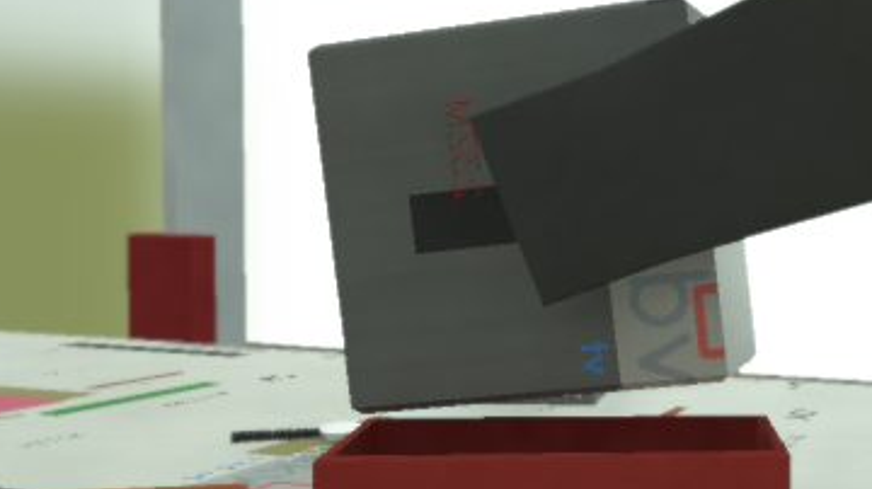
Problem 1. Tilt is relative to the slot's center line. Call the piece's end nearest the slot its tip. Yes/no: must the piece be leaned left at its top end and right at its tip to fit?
no

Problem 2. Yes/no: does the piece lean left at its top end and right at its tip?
yes

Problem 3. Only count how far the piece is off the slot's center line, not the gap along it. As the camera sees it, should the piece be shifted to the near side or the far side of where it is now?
the near side

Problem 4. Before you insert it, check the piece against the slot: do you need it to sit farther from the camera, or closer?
Closer

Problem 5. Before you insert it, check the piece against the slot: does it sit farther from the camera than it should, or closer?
Farther

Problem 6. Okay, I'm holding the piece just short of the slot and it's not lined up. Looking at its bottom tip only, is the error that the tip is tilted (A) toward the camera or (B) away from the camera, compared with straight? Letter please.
A

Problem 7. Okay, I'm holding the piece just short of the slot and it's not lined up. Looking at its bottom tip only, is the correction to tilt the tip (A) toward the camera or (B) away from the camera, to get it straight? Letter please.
B

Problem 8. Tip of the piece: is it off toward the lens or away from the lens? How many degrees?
Toward the lens, 3°
